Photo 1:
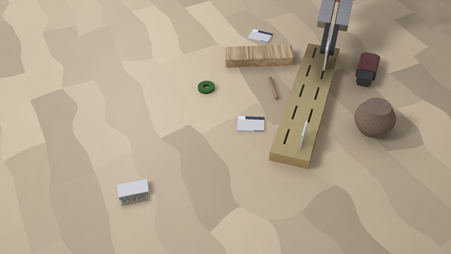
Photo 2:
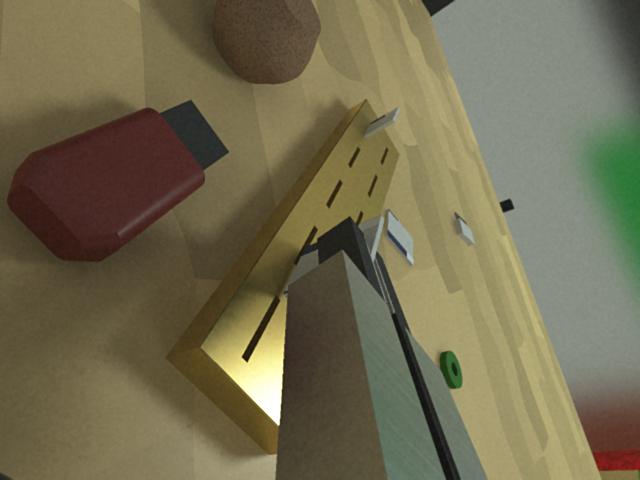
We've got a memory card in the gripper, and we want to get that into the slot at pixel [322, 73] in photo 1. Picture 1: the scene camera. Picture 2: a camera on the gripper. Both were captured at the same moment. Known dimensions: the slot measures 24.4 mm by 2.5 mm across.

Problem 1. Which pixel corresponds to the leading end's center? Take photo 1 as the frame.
[324, 65]

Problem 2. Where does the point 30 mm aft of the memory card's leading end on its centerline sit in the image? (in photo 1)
[327, 46]

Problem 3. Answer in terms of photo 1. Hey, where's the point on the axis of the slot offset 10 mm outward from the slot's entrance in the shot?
[323, 67]

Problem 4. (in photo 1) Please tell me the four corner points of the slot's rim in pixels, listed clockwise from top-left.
[323, 67], [325, 67], [322, 79], [320, 78]

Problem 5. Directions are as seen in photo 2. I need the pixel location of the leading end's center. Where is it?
[296, 271]

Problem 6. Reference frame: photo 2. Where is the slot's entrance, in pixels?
[306, 245]

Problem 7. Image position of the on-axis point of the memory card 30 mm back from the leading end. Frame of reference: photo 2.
[371, 241]

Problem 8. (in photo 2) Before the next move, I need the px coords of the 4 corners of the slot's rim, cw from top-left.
[314, 225], [318, 229], [297, 268], [293, 262]

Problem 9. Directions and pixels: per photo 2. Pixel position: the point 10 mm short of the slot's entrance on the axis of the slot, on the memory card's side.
[327, 235]

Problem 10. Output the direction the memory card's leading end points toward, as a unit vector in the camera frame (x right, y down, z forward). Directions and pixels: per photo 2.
[-0.77, 0.33, 0.54]

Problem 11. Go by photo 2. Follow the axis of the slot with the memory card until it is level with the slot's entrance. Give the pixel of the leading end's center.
[293, 272]

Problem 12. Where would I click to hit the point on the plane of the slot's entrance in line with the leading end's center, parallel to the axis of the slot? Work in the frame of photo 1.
[324, 66]

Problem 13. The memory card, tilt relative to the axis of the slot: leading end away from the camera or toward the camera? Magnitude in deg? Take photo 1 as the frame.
Toward, 1°

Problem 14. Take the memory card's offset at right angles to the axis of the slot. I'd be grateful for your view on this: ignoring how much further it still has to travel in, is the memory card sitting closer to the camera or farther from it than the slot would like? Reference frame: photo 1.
farther

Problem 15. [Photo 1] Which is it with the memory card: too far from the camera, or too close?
Too far from the camera, 16 mm.

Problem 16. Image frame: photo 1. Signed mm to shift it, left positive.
1 mm

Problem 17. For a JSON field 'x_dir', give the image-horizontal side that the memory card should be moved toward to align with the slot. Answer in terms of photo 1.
left

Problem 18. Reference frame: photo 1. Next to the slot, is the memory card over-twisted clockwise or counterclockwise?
counterclockwise

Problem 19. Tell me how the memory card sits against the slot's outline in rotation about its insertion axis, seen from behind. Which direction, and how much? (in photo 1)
Counterclockwise, 3 degrees

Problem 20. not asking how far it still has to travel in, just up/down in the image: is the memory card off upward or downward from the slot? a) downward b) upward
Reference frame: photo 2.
a

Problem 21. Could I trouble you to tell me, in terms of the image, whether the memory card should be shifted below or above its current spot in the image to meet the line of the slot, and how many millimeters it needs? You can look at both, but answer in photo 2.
Above, 7 mm

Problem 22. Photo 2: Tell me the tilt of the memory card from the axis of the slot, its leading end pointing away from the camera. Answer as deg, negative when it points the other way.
1
